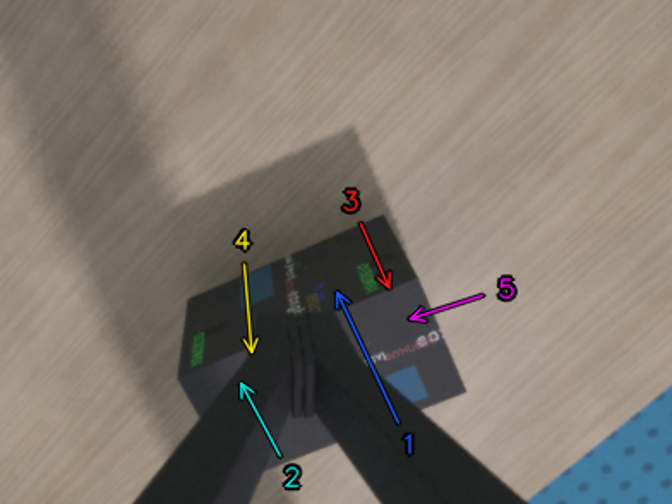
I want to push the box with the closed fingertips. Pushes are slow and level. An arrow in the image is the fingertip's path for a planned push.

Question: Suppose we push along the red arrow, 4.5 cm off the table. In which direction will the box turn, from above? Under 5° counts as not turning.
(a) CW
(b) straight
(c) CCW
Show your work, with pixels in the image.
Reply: The push goes from [360, 223] to [388, 287].
In the image, it goes mostly down.
The center of mass is at [313, 341]. Projected to the push's height, it's at [315, 348].
The push's line passes right of the center of mass.
Pushing down, right of the center of mass, turns it clockwise.
Answer: a
